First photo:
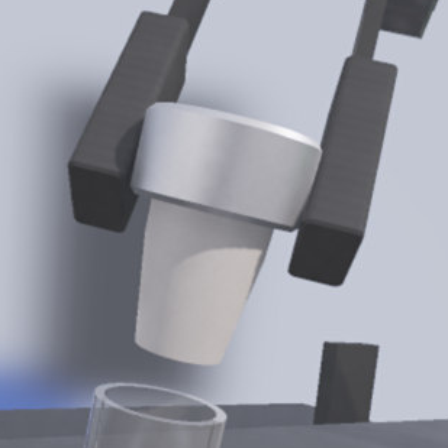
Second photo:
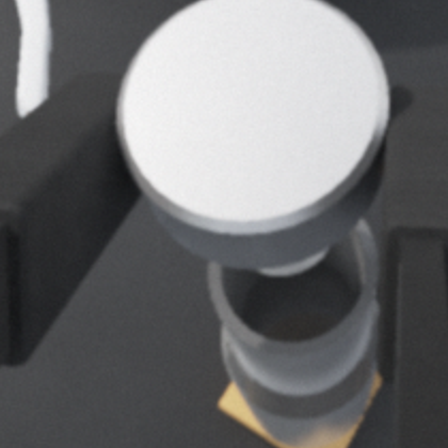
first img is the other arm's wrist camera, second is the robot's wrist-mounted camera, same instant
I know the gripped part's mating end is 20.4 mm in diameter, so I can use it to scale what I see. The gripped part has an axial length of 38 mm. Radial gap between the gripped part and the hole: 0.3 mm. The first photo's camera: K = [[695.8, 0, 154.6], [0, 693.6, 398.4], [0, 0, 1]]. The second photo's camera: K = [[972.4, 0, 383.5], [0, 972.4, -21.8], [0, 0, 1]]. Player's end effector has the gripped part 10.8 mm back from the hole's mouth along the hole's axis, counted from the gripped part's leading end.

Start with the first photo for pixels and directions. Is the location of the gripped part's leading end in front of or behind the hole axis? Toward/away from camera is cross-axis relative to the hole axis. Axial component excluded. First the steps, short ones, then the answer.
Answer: The first photo: tip at (178, 350), hole at (160, 402)
The second photo: tip at (282, 219), hole at (293, 266)
Let g be the gap along the axis, d the offset away from the first photo's camera, and s the offset to the right in the first photo
s ≈ 1.1 mm
In the first photo it looks 9.6 mm out along the axis: 0.97 g + 0.24 d = 9.6
In the second photo it looks 6.4 mm out along the axis: 0.24 g - 0.96 d + 0.11 s = 6.4
Solving: g = 10.8 mm, d = -3.8 mm
So: in front
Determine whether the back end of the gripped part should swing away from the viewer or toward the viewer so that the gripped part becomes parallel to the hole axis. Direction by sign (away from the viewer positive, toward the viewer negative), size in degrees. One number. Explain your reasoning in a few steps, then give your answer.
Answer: If it were straight, the gripped part would be seen about 81° from end-on
It's seen about 78° from end-on
Its back end leans 81 - 78 = 3° toward the viewer, so its tip points away from the viewer
So: 3
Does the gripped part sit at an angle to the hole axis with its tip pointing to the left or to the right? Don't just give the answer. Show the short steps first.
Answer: Tip at (178, 350)
30 mm back along its center line: (223, 175)
If it were straight, that would be at (215, 174)
The difference has a component of 7.5 px to the right
At about 6.13 px/mm, that's 7.5 / 6.13 = 1.2 mm
Its back end leans asin(1.2 / 30) = 2° that way, so its tip points to the left
So: left
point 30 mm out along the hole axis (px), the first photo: (195, 238)
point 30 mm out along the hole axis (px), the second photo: (285, 202)
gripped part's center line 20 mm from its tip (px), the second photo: (268, 163)
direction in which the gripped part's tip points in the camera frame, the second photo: [0.00, 0.55, 0.84]
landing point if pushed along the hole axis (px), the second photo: (285, 240)
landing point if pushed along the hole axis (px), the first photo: (165, 409)
